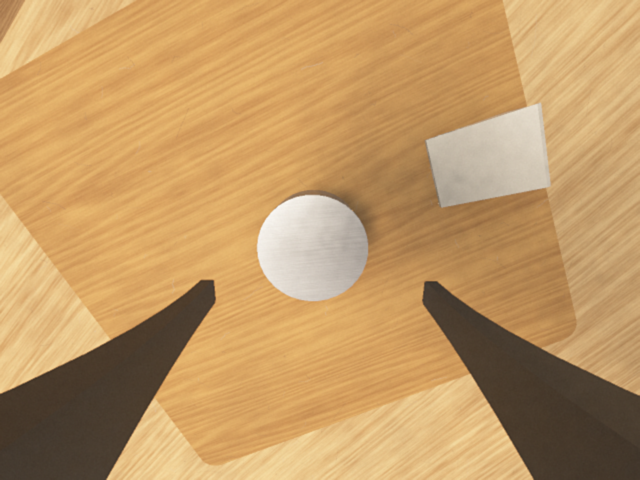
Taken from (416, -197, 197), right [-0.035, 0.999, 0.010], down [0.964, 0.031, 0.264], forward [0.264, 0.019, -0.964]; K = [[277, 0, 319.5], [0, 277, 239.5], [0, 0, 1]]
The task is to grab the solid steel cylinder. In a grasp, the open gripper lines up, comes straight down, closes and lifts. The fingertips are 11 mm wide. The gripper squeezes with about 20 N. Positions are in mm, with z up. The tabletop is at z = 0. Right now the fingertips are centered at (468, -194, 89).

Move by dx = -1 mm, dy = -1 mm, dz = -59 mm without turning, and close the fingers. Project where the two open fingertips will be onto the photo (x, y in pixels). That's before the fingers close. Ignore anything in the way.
(246, 247) and (387, 248)

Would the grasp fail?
No.
